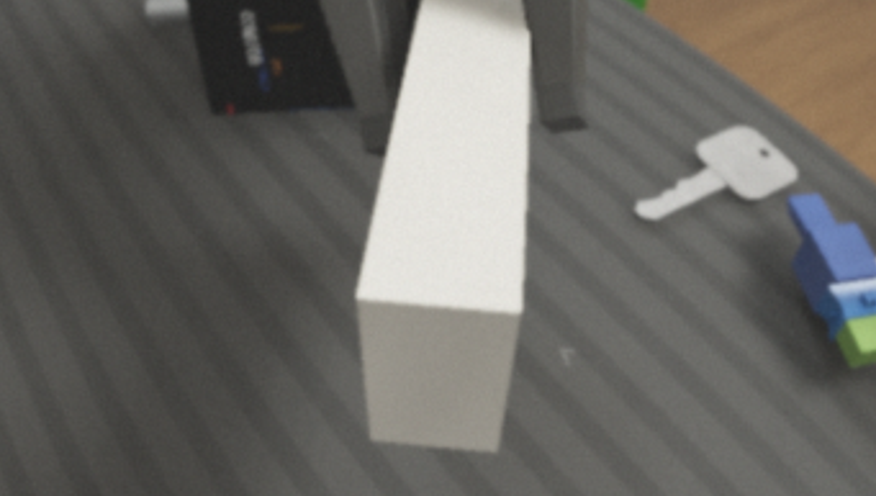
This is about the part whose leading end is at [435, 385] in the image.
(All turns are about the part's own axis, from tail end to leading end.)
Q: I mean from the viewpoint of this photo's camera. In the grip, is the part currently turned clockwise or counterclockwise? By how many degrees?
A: 18 degrees clockwise
